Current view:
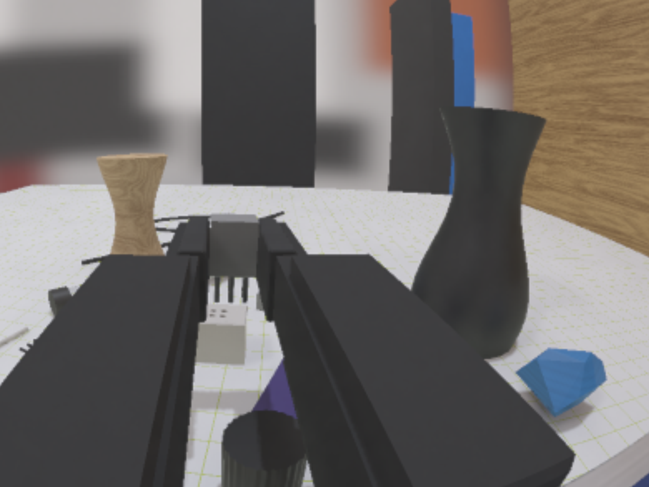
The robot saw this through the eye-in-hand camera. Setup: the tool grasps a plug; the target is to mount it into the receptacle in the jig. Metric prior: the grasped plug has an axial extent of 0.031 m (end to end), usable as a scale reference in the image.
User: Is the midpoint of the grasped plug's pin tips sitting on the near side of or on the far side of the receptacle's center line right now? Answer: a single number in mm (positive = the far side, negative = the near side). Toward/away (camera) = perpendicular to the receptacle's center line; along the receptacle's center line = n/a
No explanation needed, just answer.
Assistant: -35.9

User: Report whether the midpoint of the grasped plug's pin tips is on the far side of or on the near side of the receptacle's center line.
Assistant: near side

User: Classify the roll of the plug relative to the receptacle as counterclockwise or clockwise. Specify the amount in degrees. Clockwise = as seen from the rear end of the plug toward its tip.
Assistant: counterclockwise, 6°

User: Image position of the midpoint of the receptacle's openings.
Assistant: (213, 312)

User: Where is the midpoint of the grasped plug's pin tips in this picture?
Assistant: (230, 299)

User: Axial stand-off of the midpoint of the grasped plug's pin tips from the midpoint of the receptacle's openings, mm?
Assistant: 24.0 mm

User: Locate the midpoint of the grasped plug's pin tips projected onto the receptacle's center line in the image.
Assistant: (212, 265)

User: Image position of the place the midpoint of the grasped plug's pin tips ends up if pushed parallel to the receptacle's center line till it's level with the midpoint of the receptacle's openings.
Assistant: (229, 353)

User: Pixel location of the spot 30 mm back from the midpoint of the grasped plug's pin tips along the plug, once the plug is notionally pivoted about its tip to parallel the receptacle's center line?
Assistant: (231, 219)
